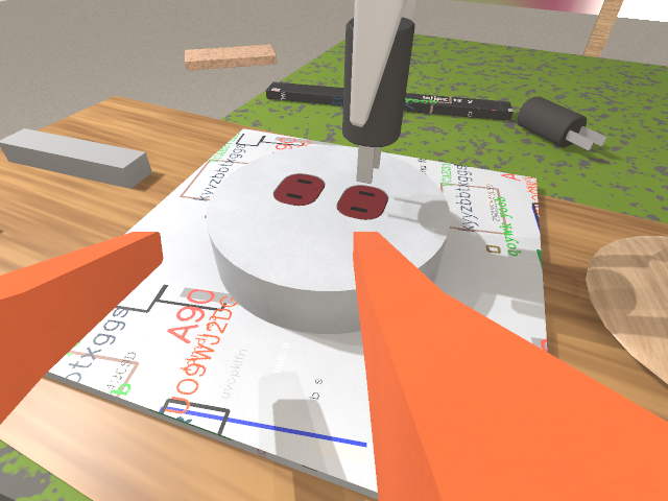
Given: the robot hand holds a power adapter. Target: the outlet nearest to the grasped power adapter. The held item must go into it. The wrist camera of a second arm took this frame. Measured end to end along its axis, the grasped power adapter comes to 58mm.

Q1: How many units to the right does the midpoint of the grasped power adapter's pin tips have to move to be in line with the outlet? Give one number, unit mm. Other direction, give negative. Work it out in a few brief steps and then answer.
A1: Tip at [368, 174], outlet at [362, 201]
Gap along the axis ≈ 14.0 mm
Pushed straight in, it lands at [365, 201]
Its miss has a component of 3.0 px to the right
Scale that way ≈ 2.25 px/mm
Offset = 3.0 / 2.25 = 1.3 mm
Answer: -1.3
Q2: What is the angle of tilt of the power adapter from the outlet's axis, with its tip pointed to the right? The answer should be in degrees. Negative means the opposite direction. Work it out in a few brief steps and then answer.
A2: Tip at [368, 174]
30 mm back along its center line: [374, 104]
If it were straight, that would be at [373, 104]
The difference has a component of 0.6 px to the right
At about 2.69 px/mm, that's 0.6 / 2.69 = 0.2 mm
Its top leans asin(0.2 / 30) = 0° that way
Answer: 0
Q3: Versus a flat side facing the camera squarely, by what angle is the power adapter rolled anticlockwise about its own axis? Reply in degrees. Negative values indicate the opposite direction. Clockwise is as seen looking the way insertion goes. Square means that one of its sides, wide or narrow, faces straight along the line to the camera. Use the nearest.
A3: -12
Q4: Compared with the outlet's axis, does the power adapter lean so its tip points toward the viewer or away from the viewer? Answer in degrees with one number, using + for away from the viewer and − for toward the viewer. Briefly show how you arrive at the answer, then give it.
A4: If it were straight, the power adapter would be seen about 59° from end-on
It's seen about 59° from end-on
Its top leans 59 - 59 = 0°
Answer: 0
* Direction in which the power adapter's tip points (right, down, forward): [-0.02, 0.74, 0.67]
